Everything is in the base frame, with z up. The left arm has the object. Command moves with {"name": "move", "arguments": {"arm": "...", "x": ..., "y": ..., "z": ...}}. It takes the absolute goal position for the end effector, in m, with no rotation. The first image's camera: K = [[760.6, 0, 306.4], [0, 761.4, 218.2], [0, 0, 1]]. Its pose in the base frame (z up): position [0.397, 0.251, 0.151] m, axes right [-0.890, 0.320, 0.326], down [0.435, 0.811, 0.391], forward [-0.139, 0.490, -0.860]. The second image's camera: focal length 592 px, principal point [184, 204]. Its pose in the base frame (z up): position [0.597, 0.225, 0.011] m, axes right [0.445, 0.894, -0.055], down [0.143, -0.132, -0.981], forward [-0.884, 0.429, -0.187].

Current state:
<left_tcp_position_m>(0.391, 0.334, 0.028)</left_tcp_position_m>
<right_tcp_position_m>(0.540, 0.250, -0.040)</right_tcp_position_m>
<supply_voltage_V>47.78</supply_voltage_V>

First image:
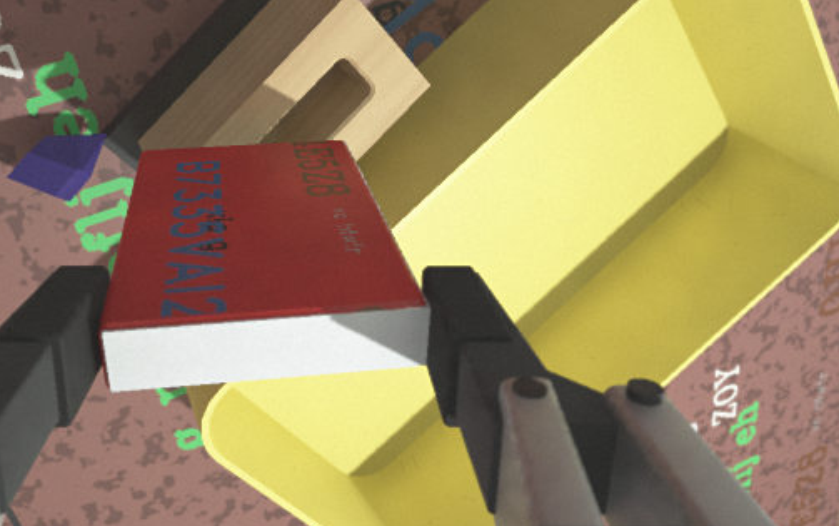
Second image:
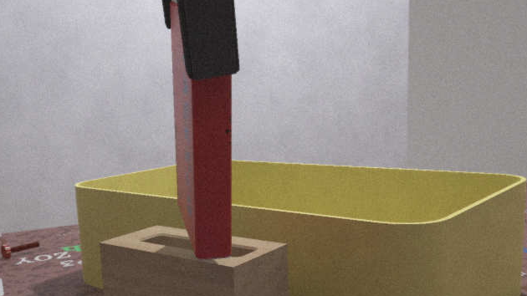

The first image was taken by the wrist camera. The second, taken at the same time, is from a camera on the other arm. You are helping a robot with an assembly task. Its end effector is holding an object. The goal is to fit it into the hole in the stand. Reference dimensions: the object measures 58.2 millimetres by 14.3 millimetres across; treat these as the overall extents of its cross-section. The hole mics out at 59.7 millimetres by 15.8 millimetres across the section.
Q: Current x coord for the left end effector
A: 0.391 m
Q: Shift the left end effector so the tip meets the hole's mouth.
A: {"name": "move", "arguments": {"arm": "left", "x": 0.374, "y": 0.339, "z": 0.017}}
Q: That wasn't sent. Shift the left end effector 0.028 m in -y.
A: {"name": "move", "arguments": {"arm": "left", "x": 0.391, "y": 0.306, "z": 0.028}}
